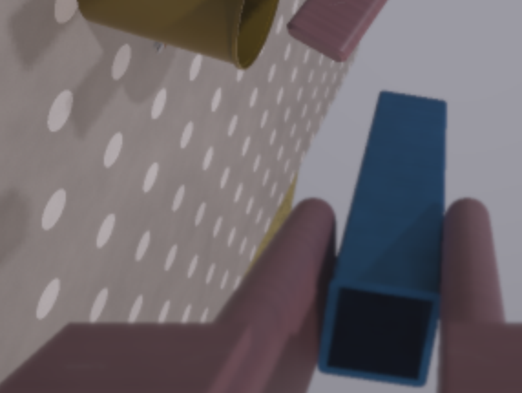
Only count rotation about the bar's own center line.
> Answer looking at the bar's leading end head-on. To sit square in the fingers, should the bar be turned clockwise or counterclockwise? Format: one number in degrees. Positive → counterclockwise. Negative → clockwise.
-10
